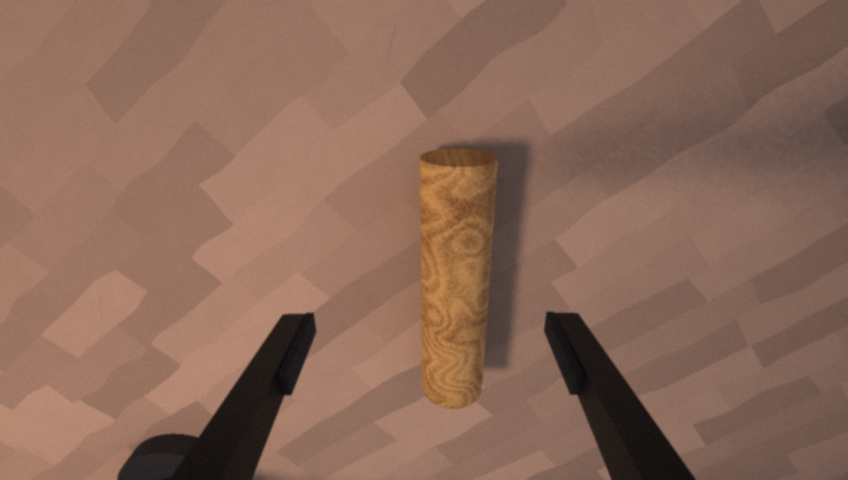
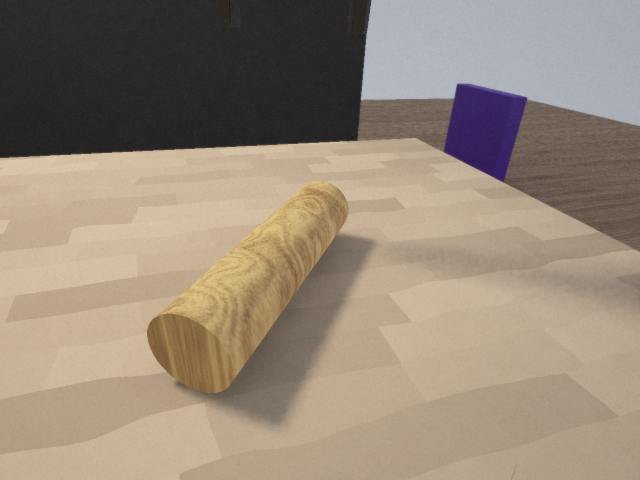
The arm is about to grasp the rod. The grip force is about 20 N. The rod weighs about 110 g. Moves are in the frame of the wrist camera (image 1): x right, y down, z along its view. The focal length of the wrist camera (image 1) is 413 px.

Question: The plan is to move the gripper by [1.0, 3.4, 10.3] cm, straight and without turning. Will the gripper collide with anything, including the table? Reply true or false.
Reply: false
